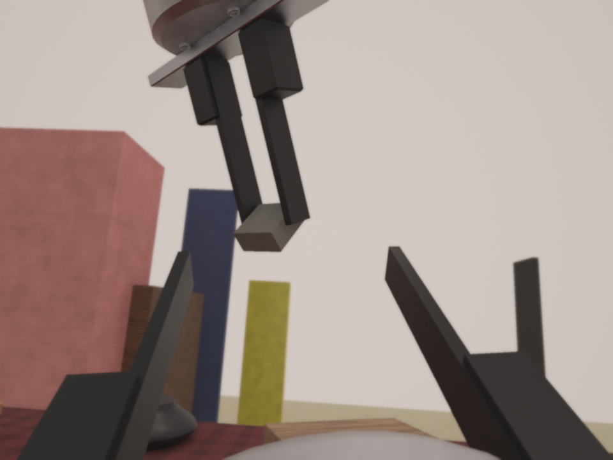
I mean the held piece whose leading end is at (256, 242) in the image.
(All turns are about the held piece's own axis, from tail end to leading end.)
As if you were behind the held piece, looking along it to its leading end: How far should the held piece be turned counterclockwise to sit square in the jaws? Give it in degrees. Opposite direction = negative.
-7

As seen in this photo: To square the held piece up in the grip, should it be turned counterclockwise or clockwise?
Counterclockwise
